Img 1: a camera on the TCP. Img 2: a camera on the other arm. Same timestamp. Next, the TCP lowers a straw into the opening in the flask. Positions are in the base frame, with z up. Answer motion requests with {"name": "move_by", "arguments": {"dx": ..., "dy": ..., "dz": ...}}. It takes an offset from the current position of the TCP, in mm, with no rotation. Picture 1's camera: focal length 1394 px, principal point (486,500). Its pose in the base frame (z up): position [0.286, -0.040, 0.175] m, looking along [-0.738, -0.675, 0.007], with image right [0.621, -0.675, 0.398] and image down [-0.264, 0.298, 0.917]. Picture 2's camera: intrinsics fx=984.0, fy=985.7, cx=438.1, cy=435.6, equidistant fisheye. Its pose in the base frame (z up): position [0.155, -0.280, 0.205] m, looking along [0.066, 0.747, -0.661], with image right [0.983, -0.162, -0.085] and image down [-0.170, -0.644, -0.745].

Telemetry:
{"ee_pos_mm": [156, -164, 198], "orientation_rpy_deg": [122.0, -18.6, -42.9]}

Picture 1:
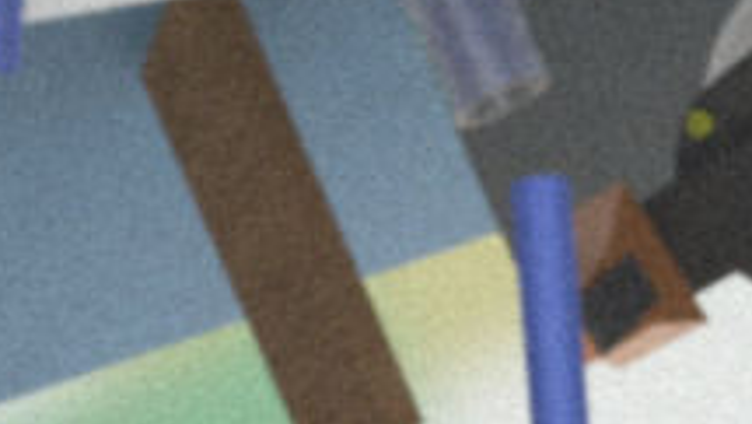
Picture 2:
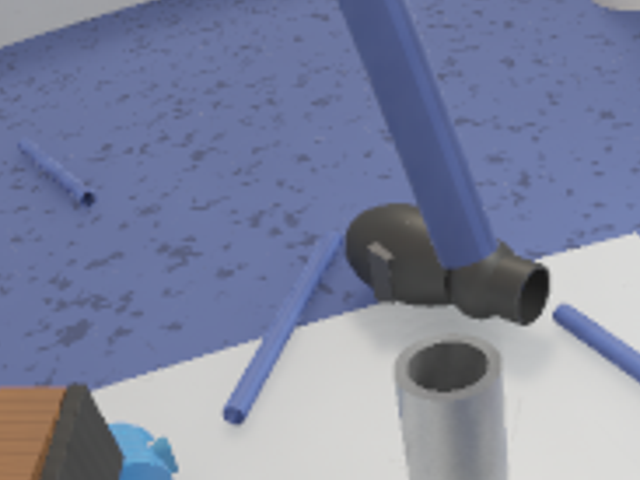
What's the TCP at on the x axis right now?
156 mm
